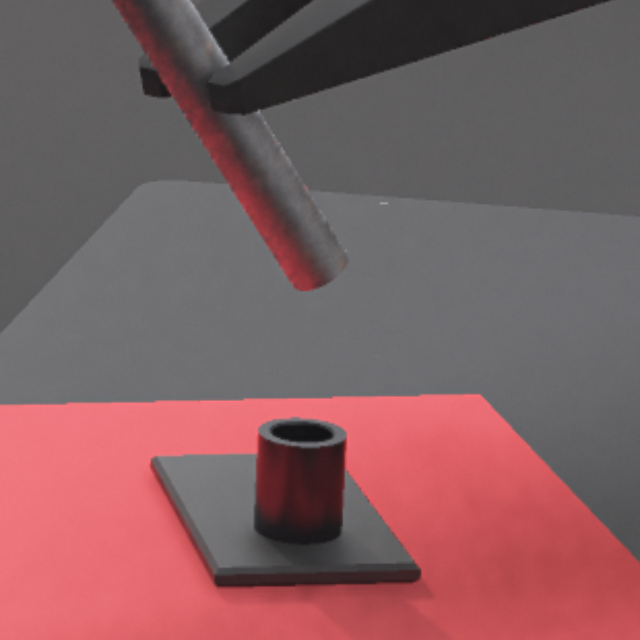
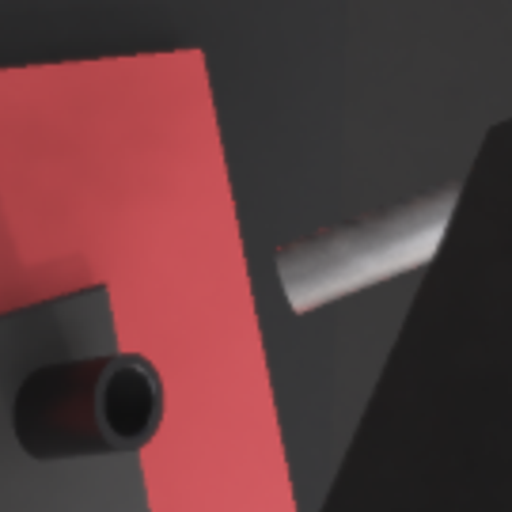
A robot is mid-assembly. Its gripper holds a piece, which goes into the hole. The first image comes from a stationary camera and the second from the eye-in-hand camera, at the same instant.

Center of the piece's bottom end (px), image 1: (320, 270)
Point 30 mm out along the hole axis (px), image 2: (297, 378)
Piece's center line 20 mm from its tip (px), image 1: (255, 167)
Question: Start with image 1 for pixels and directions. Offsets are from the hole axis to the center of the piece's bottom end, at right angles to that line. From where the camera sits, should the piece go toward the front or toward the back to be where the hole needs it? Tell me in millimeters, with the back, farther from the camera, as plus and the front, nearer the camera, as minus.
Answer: +12.6 mm
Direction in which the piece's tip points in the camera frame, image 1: [0.55, 0.74, 0.38]
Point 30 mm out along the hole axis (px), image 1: (311, 245)
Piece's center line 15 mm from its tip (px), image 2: (391, 239)
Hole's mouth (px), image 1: (302, 431)
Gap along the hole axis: 29.8 mm
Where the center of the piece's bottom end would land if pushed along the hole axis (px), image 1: (310, 460)
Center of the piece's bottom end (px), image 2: (286, 281)
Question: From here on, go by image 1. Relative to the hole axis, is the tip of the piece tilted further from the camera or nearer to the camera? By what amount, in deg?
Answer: 18 degrees further
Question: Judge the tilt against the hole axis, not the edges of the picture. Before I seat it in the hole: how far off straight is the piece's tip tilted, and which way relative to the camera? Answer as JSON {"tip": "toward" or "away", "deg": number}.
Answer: {"tip": "away", "deg": 18}
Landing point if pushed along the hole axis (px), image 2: (123, 310)
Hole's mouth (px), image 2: (130, 401)
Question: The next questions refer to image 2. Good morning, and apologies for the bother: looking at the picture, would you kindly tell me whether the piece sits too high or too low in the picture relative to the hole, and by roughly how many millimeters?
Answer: Too high, by 12.7 mm
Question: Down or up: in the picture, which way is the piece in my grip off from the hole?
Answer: up
